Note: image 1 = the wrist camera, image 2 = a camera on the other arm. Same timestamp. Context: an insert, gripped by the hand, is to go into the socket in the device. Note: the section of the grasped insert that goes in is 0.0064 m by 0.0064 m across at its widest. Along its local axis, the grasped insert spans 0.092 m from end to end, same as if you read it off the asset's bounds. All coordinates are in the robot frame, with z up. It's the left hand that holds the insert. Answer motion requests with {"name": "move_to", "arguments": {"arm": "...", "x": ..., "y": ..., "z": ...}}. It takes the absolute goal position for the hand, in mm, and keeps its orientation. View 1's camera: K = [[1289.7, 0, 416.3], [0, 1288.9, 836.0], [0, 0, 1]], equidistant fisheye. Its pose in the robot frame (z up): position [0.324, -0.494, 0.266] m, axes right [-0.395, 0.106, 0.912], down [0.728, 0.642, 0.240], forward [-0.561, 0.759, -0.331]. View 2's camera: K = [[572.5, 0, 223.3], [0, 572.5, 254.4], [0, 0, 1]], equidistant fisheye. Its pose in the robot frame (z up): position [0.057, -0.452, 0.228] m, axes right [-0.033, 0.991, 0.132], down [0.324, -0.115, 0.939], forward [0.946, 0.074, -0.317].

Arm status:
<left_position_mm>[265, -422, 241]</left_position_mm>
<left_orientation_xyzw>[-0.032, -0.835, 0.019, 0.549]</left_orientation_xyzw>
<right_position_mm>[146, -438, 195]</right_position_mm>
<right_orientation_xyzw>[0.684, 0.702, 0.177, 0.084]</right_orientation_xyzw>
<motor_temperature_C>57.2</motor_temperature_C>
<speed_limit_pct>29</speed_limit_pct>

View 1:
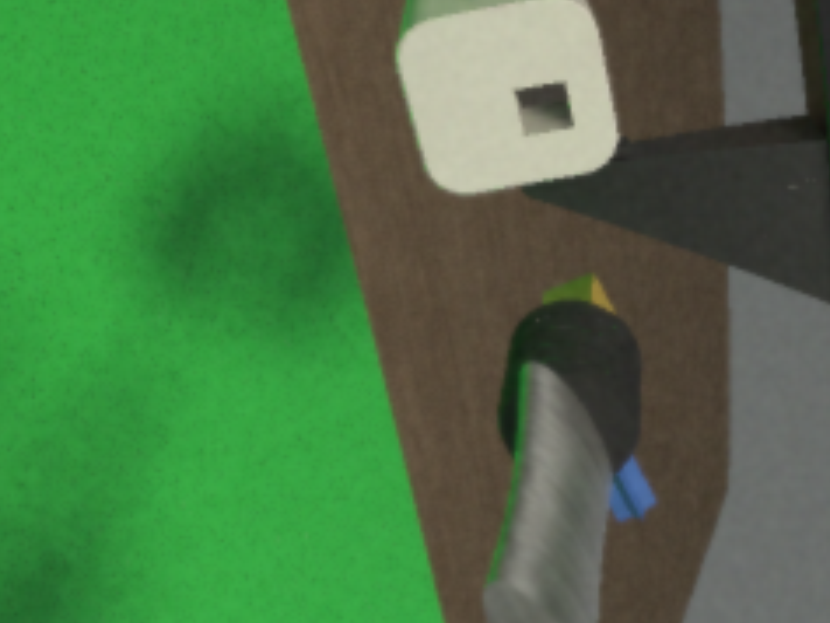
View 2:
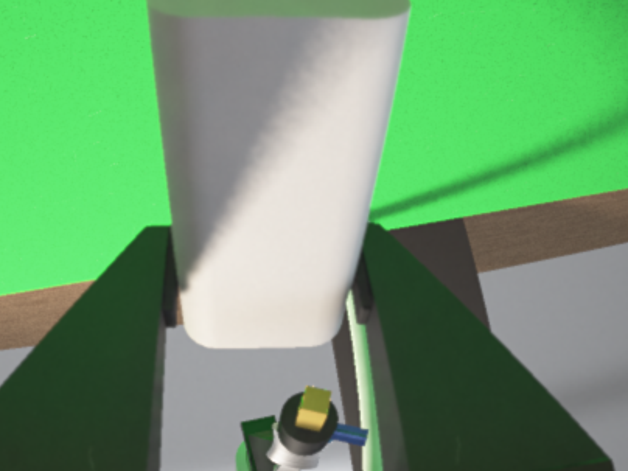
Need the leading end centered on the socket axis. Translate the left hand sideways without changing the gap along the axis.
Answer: {"name": "move_to", "arguments": {"arm": "left", "x": 266, "y": -434, "z": 240}}
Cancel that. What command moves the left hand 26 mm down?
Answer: {"name": "move_to", "arguments": {"arm": "left", "x": 265, "y": -422, "z": 215}}
